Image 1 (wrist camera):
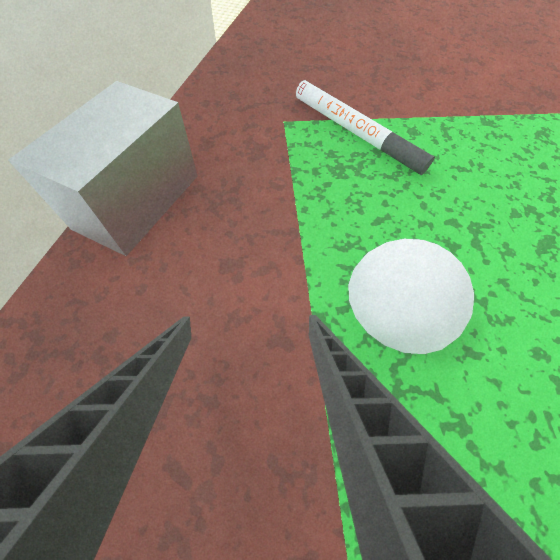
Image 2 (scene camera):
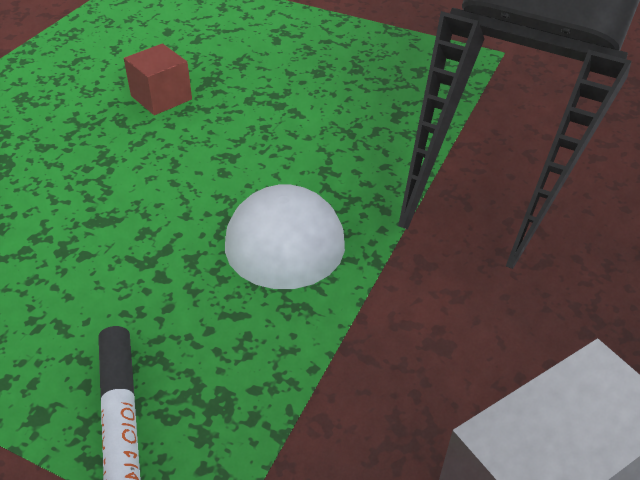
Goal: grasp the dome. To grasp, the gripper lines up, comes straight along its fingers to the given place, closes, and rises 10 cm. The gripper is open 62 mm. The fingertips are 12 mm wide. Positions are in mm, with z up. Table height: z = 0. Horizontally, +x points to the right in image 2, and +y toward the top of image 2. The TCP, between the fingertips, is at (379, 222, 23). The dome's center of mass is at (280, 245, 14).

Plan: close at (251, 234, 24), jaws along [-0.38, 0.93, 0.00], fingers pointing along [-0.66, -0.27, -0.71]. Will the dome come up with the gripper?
No.
